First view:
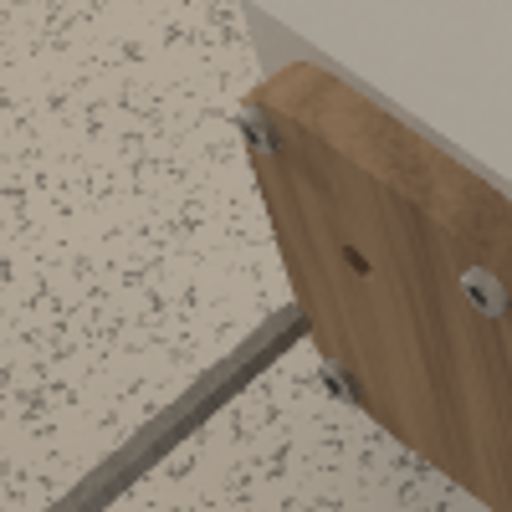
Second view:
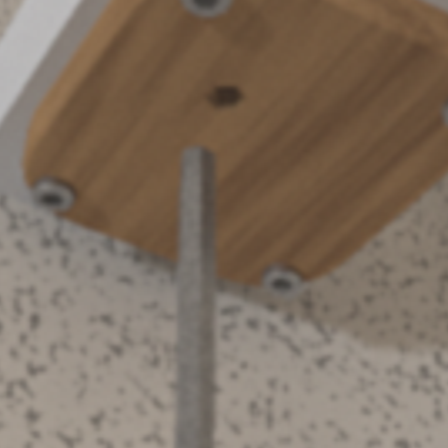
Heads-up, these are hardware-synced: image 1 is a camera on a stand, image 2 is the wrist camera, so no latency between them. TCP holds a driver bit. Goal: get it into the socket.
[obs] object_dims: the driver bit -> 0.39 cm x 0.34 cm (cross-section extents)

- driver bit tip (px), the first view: [299, 314]
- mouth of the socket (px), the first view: [357, 262]
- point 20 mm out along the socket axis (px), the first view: [192, 390]
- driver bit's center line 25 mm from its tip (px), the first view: [101, 486]
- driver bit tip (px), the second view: [197, 155]
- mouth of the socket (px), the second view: [226, 98]
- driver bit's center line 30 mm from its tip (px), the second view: [194, 408]
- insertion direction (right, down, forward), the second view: [0.07, -0.83, 0.56]
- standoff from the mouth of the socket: 0.66 cm
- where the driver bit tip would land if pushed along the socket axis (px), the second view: [202, 108]
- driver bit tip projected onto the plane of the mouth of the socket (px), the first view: [353, 273]

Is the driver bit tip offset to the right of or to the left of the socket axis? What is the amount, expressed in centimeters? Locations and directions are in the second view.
left, 0.25 cm

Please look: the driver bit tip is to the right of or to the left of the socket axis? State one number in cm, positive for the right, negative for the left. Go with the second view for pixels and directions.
-0.25

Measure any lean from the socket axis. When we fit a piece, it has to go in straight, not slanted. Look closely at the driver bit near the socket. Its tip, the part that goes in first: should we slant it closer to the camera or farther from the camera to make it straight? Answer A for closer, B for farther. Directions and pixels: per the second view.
B

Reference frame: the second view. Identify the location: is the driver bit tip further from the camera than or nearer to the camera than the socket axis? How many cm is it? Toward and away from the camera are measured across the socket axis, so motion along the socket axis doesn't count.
further, 0.18 cm

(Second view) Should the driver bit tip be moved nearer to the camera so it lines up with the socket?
yes

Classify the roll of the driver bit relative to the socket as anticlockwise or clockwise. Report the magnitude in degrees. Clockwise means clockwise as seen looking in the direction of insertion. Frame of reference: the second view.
Can't tell exactly from this view: somewhere between 2° clockwise and 29° anticlockwise. I'd look again from closer, or from another side.

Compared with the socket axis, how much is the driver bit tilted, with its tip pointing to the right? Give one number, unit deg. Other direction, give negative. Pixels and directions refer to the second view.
-3

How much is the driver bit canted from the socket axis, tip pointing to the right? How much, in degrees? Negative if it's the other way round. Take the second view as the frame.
-3
